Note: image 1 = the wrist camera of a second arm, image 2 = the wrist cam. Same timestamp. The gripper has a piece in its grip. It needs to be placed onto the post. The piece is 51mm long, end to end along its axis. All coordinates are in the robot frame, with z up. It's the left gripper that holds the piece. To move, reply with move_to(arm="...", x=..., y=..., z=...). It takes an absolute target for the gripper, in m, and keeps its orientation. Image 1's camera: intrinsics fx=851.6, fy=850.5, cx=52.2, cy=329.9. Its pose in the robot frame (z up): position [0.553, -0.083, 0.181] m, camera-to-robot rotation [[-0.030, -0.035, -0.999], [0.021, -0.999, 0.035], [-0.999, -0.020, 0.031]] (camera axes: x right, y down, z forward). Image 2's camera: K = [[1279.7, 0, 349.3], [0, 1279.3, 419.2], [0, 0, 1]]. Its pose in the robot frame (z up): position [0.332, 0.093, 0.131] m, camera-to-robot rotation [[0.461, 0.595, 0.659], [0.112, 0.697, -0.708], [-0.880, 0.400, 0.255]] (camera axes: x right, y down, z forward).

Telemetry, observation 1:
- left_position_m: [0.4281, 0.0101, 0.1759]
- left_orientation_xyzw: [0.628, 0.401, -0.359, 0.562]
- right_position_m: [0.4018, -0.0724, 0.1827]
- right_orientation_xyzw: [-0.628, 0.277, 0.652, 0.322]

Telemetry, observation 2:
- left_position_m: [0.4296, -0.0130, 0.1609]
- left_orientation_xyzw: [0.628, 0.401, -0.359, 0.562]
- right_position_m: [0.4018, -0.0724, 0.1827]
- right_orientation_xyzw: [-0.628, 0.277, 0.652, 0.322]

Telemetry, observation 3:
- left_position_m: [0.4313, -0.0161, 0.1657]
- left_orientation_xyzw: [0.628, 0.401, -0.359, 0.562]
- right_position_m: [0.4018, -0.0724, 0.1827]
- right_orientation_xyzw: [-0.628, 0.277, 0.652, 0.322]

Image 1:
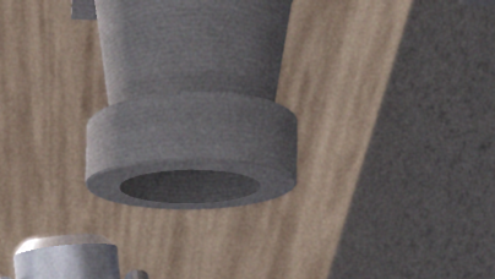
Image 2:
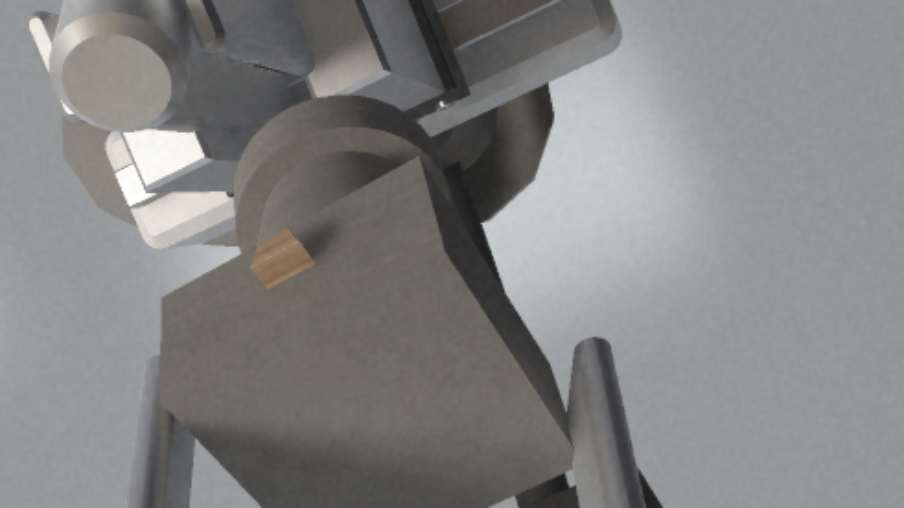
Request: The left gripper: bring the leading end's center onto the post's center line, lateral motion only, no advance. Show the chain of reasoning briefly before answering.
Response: Now at [0.4313, -0.0161, 0.1657]
Move by [-0.0280, -0.0020, 0.0184]
x: 0.4313 - 0.0280 = 0.4033
y: -0.0161 - 0.0020 = -0.0181
z: 0.1657 + 0.0184 = 0.1841
=> move_to(arm="left", x=0.4033, y=-0.0181, z=0.1841)
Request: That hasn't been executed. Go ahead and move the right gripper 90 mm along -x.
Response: move_to(arm="right", x=0.3118, y=-0.0724, z=0.1827)
